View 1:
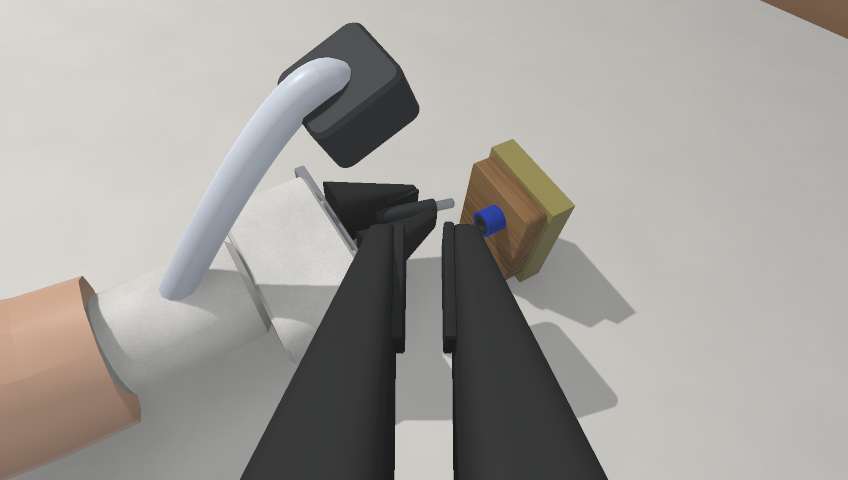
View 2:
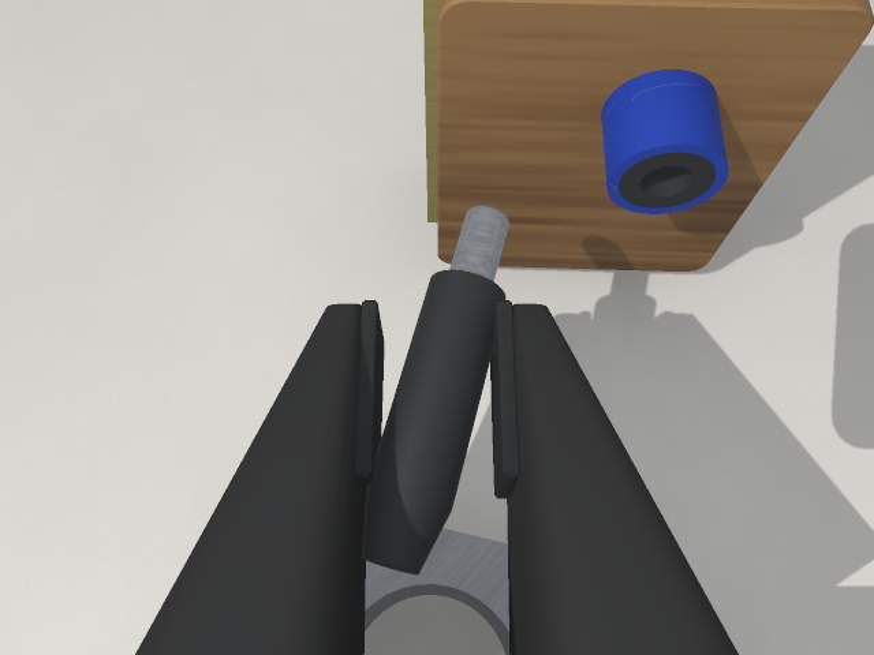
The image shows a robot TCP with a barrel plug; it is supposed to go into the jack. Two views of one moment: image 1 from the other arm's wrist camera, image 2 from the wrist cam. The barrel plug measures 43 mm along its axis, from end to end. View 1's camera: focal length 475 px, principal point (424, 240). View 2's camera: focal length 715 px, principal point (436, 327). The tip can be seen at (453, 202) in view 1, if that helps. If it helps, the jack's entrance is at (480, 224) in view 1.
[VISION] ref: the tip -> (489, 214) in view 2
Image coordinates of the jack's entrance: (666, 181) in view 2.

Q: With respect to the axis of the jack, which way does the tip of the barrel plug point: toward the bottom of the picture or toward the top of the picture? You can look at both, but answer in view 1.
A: Down
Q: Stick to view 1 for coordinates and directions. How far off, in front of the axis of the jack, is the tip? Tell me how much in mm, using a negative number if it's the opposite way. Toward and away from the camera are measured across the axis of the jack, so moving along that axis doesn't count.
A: -13.4
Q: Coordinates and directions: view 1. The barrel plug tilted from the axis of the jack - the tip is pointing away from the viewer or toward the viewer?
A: Toward
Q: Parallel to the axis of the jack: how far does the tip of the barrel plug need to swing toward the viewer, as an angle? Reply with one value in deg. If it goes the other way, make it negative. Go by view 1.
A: -7
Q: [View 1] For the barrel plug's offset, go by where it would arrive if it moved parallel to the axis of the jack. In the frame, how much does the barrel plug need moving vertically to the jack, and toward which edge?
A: 16.9 mm, toward the bottom edge
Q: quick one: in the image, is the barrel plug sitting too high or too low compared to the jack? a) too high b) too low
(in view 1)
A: a
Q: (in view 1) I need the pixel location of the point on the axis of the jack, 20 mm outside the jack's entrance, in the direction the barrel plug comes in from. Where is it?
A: (449, 239)
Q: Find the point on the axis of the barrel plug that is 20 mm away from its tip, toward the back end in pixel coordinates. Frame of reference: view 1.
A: (418, 209)
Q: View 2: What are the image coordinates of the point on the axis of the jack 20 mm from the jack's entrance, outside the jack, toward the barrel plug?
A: (684, 331)
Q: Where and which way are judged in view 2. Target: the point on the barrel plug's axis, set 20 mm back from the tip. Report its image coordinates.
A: (448, 358)
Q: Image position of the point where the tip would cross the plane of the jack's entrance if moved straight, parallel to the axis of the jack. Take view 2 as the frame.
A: (489, 192)
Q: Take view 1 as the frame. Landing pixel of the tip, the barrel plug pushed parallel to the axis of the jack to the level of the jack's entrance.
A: (458, 200)
